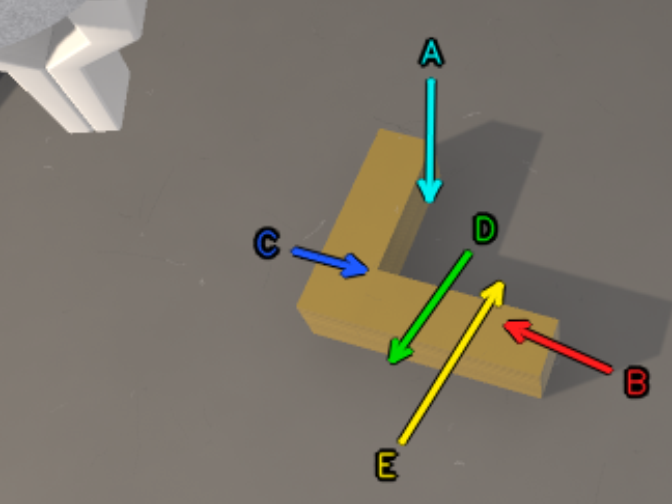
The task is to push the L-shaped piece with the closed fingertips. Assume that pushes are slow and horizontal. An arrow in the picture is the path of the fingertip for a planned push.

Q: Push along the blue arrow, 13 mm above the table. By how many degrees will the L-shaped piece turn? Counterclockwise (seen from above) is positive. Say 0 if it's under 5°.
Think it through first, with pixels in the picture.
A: The push goes from (295, 251) to (362, 269).
In the picture, it goes mostly right.
The center of mass is at (412, 280).
The push's line passes through the center of mass.
Pushing right, through the center of mass, slides it with almost no turn.
Answer: 0
